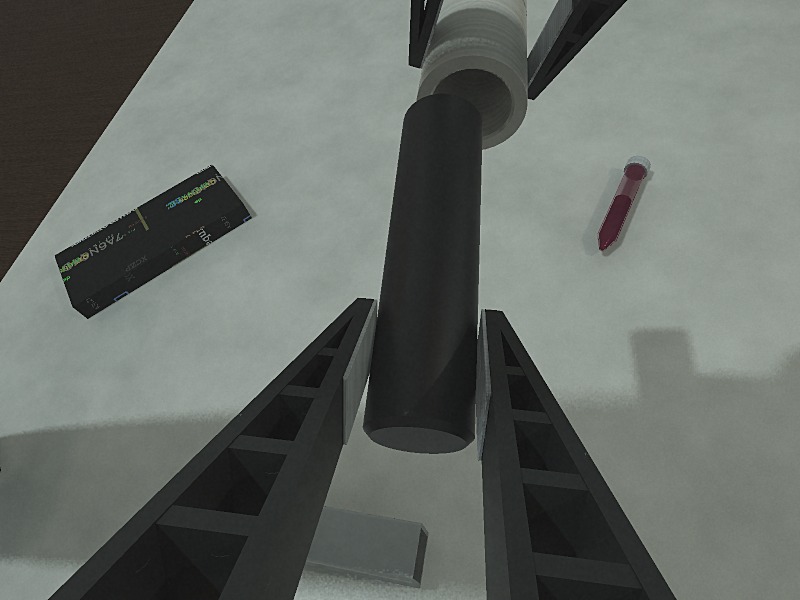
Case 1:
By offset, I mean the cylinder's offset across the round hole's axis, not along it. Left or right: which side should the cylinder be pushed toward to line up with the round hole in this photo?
right
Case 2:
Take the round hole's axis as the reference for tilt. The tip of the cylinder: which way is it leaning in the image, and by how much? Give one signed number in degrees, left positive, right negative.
2°
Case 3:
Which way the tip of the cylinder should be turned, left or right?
It should be turned to the right.
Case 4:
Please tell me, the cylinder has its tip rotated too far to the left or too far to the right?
Too far to the left.
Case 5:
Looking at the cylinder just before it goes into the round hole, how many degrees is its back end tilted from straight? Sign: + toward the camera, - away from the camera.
-4°
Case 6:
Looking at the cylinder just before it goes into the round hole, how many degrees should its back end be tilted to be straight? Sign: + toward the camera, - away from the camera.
+4°
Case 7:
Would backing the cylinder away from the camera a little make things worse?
No
